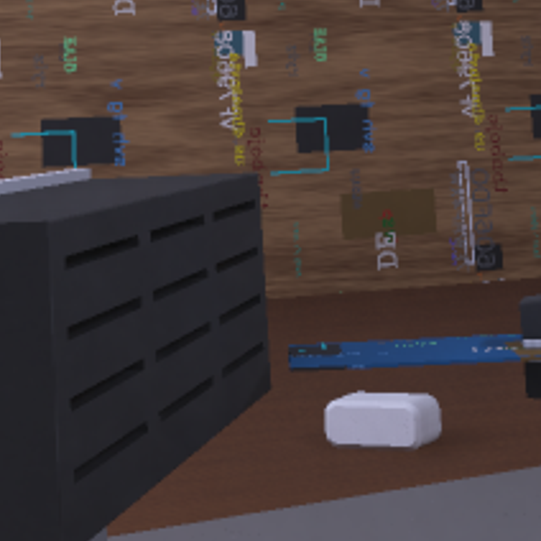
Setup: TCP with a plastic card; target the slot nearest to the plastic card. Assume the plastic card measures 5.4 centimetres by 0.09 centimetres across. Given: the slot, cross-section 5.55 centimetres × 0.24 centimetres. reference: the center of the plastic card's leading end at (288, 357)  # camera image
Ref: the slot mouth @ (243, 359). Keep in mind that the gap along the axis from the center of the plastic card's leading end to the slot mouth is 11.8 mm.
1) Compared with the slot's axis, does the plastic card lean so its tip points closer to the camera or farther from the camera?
closer

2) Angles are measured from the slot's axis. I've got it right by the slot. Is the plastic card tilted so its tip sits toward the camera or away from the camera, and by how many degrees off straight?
Tip toward the camera, 10°

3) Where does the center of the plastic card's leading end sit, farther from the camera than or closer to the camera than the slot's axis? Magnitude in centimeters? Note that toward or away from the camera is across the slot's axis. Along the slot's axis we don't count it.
Unclear from this view: somewhere between 1.00 cm closer and 0.40 cm farther. A closer look or another angle would help.

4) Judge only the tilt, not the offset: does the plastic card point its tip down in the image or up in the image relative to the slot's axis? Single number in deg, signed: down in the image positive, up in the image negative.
2

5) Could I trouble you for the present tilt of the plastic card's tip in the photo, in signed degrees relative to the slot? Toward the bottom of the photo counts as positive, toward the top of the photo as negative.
+2°
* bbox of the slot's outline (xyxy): [221, 340, 263, 379]
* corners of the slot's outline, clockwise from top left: (221, 369), (263, 340), (263, 349), (222, 379)
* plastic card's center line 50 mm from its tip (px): (482, 348)
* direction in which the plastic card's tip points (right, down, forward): [-1.00, 0.07, 0.06]
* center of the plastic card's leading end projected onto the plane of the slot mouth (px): (244, 358)
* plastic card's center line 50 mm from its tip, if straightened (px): (482, 354)
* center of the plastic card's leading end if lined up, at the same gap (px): (288, 358)
